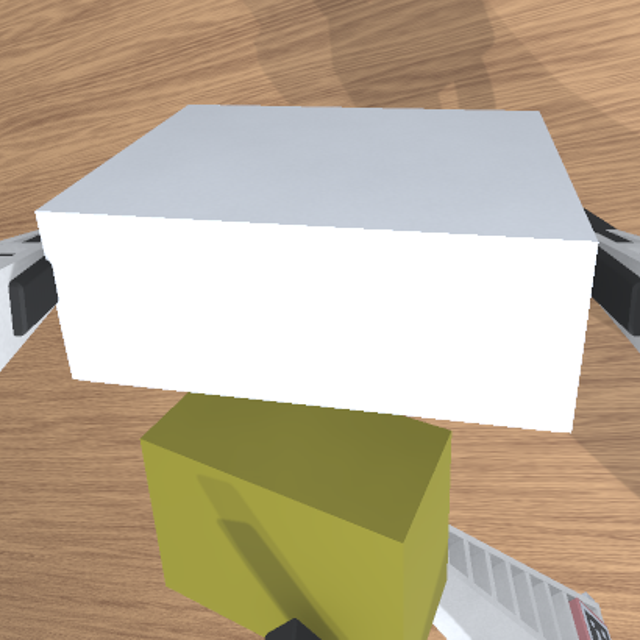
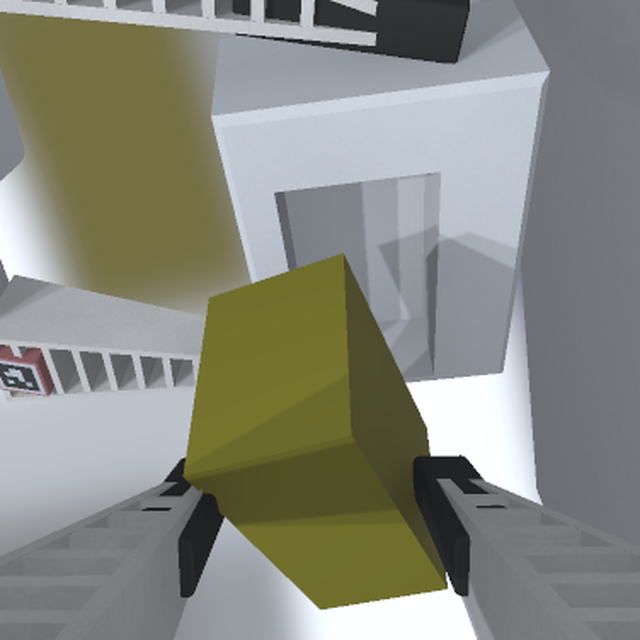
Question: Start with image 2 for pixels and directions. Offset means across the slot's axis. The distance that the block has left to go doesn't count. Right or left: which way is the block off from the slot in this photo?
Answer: It's off to the left.
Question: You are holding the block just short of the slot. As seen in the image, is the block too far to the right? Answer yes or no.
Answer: No
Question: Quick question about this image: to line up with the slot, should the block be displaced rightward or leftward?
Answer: It should be displaced rightward.
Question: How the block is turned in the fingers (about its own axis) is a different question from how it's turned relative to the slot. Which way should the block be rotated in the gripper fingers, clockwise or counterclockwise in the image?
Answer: Clockwise
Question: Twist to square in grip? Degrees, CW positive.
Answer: +22°
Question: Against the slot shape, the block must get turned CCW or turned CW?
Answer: CW
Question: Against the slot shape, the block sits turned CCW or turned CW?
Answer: CCW
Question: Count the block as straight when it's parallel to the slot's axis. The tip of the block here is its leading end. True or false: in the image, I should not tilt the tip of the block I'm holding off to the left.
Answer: False
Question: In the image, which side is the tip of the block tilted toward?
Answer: Right
